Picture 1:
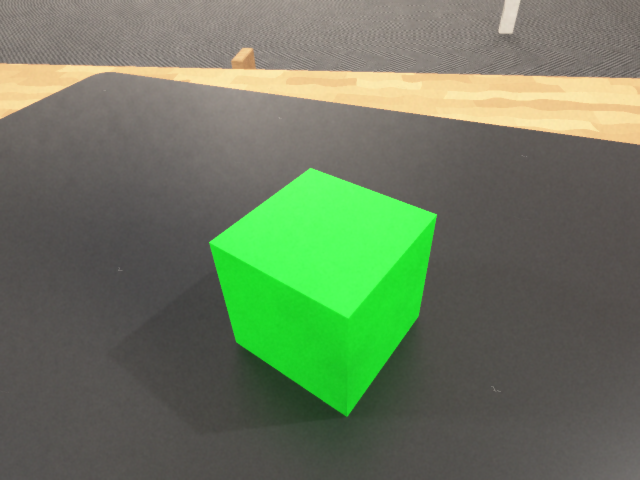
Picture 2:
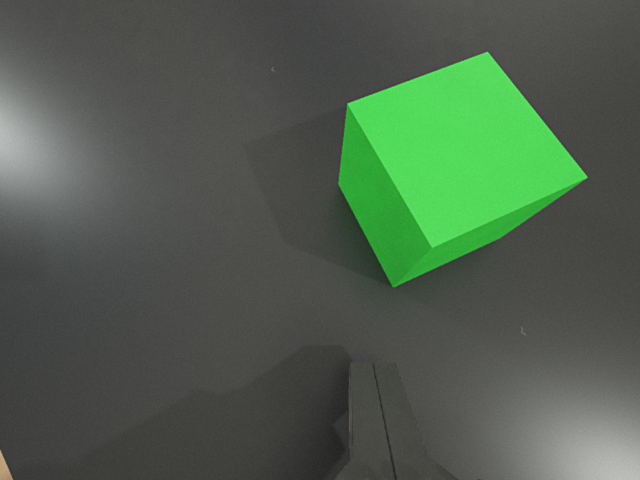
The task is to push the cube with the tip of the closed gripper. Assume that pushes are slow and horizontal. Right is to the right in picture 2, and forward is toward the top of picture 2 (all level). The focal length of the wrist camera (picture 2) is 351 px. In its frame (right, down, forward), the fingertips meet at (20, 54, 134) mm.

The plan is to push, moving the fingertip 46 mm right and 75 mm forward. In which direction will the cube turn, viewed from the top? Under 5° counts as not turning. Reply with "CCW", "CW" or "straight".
CCW

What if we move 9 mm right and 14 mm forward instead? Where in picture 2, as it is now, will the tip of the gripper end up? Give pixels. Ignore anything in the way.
(392, 344)
